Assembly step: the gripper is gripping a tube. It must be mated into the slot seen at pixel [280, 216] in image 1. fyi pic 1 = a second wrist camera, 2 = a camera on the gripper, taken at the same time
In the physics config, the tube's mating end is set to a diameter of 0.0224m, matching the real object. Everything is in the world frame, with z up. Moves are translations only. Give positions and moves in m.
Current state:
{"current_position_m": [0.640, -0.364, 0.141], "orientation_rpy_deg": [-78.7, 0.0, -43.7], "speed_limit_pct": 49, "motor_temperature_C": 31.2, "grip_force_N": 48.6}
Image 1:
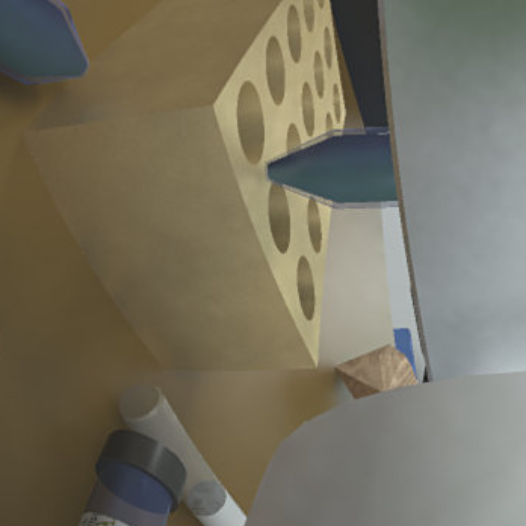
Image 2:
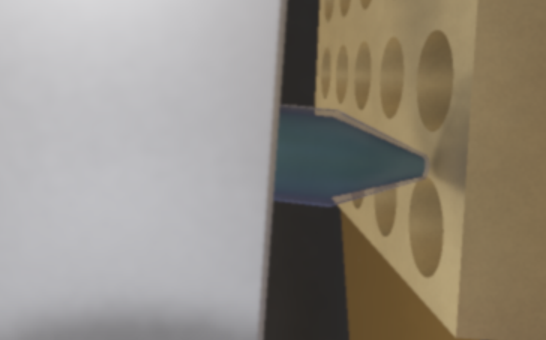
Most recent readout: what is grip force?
48.6 N
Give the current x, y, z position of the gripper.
[0.640, -0.364, 0.141]
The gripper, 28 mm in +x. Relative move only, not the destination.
[0.028, 0.000, 0.000]
